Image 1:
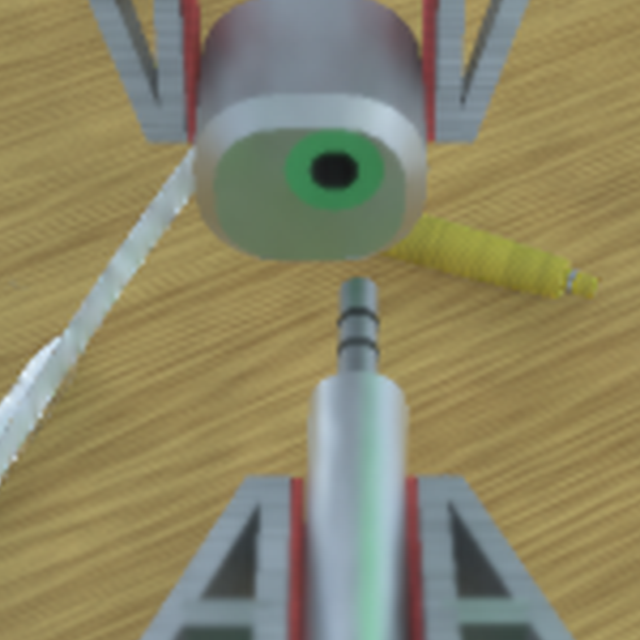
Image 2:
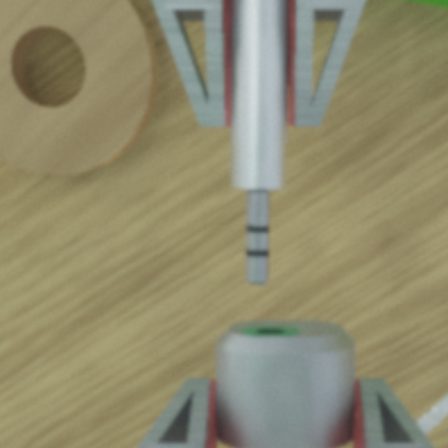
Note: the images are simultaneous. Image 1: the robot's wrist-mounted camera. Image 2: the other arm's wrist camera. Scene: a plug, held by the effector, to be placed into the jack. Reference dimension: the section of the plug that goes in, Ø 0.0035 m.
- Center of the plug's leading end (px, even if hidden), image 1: (358, 288)
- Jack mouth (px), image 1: (334, 170)
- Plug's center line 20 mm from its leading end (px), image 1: (356, 460)
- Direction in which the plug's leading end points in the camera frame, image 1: [0.02, -0.82, 0.58]
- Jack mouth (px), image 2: (270, 331)
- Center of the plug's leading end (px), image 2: (257, 283)
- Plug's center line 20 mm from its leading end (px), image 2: (258, 145)
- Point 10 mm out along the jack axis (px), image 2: (270, 261)
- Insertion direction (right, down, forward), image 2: [0.00, 0.96, 0.29]
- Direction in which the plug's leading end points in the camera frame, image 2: [-0.02, 0.96, 0.29]
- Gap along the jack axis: 5.8 mm
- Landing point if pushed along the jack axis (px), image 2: (257, 321)
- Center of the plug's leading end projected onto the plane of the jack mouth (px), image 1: (358, 243)

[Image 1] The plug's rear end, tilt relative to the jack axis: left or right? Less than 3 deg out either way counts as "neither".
neither

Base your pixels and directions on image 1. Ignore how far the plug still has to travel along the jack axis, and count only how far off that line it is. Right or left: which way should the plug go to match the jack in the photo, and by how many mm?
Left, 2.0 mm

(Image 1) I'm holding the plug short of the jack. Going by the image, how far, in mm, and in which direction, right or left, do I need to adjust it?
2.0 mm, left

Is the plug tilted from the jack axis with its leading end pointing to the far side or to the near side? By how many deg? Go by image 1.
0.1 deg to the far side

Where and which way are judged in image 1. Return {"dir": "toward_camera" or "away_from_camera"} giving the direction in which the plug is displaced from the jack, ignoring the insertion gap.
{"dir": "away_from_camera"}
